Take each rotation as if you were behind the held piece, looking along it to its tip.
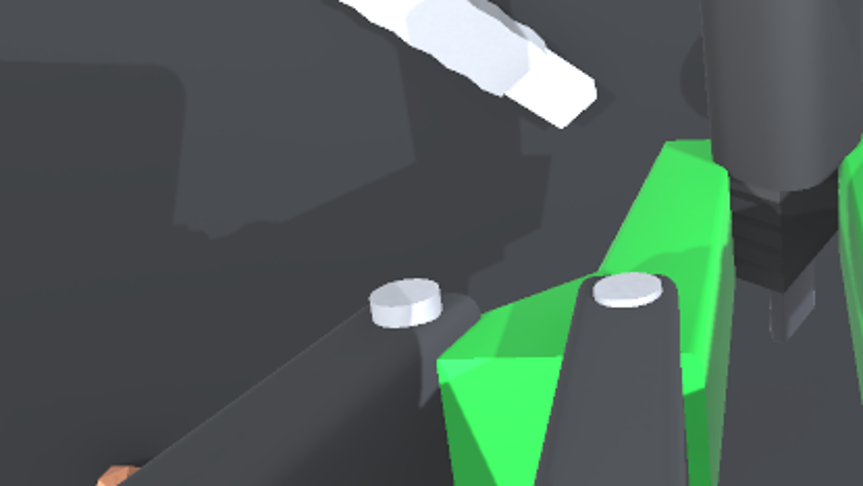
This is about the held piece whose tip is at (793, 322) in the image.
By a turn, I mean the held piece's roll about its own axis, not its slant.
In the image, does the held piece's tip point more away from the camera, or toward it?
Away

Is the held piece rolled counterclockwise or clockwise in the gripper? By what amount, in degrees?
30° clockwise
